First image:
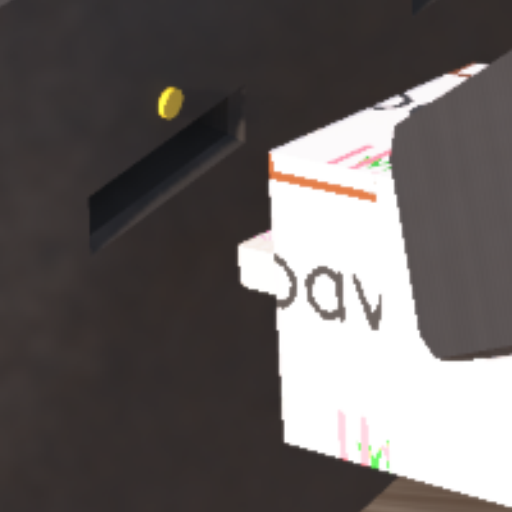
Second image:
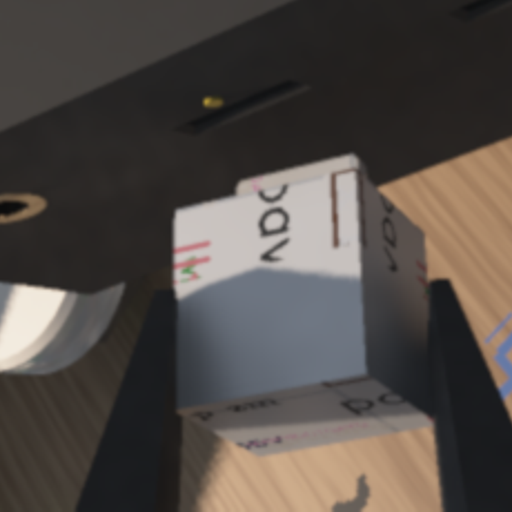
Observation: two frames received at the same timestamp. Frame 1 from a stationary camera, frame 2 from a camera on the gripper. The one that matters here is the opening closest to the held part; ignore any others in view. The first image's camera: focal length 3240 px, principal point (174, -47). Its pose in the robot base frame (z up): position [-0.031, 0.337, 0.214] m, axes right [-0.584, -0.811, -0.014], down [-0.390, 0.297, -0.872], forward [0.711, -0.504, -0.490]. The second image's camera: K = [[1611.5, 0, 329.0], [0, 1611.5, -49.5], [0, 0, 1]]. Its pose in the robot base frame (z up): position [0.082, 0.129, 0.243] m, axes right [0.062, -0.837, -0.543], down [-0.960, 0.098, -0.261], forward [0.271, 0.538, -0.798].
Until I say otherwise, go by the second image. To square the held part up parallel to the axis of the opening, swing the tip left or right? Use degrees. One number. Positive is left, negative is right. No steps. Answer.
+8
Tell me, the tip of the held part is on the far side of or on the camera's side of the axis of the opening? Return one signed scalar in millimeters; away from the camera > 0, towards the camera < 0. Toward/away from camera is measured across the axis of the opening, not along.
+1.1
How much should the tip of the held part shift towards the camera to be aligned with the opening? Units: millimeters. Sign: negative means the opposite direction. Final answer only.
+1.1
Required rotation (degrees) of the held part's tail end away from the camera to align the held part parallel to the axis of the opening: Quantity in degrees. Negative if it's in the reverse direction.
+8
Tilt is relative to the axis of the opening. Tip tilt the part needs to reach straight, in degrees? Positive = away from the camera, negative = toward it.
-8°
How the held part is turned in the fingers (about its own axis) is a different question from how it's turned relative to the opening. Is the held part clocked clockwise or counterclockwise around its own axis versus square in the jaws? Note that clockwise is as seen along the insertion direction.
Counterclockwise
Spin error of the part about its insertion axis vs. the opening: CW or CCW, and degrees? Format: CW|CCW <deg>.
CW 10
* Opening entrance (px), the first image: (169, 168)
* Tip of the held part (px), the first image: (308, 231)
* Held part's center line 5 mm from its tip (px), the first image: (370, 245)
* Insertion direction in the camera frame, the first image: [-0.80, -0.29, 0.53]
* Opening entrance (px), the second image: (240, 108)
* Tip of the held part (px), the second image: (300, 172)
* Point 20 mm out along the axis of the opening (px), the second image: (271, 282)
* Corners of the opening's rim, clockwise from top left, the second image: (180, 128), (287, 83), (302, 88), (196, 132)
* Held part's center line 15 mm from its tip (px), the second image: (305, 301)
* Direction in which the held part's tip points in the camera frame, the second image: [-0.04, -0.83, 0.55]
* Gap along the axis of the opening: 8.3 mm
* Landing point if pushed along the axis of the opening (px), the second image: (287, 103)
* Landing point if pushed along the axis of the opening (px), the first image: (206, 189)
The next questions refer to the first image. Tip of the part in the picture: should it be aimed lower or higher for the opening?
higher
